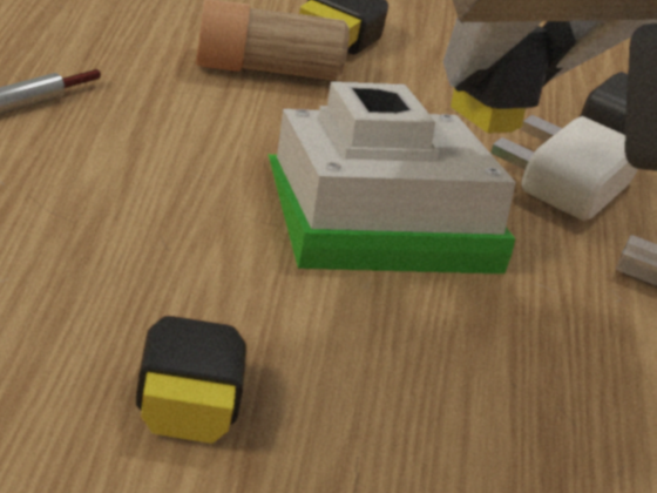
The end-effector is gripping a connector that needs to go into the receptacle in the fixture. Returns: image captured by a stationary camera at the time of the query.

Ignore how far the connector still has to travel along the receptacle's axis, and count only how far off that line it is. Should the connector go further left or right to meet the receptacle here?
left
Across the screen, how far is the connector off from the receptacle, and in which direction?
33.3 mm to the right
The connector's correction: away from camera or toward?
Away from the camera.
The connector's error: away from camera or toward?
Toward the camera.
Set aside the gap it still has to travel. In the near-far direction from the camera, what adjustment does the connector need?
Move it farther from the camera.
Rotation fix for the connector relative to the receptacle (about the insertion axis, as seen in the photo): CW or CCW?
CW
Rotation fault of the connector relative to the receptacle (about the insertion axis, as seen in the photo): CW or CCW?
CCW
